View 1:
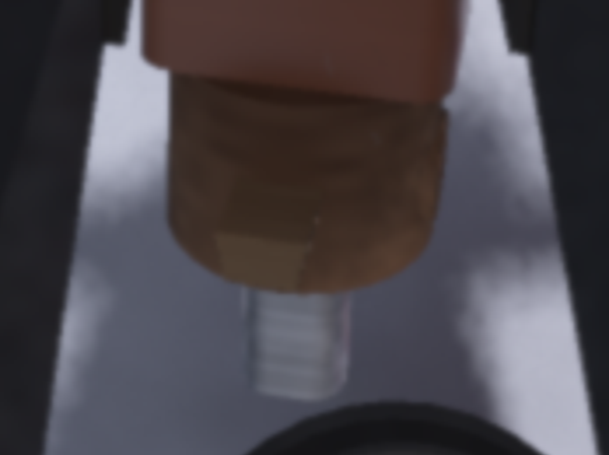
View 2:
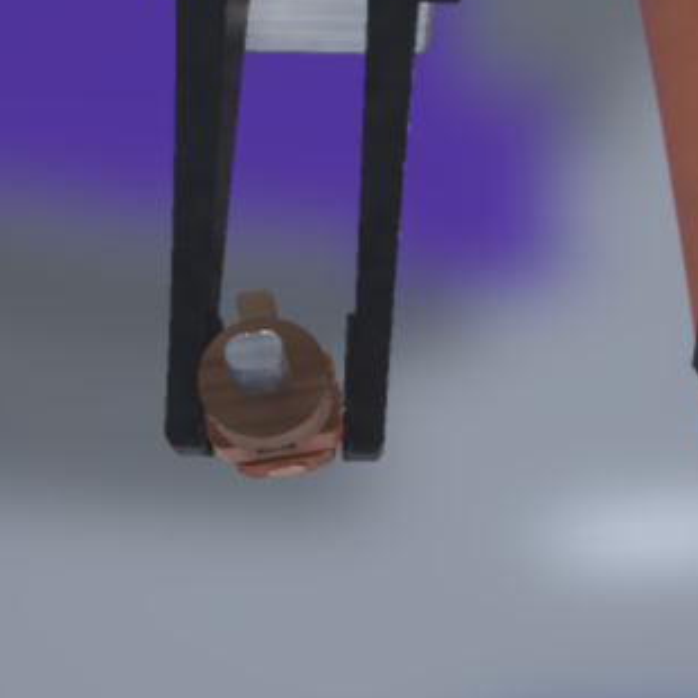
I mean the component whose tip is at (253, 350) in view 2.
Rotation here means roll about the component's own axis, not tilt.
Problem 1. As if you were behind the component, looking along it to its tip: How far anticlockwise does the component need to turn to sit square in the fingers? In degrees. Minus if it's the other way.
11
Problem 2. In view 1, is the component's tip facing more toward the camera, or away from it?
Away
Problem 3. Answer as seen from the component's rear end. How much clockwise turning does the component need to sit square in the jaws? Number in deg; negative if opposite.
-11
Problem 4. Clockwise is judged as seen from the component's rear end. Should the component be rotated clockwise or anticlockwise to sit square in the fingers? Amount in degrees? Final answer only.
11° anticlockwise
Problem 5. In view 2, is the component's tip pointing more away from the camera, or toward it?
Toward
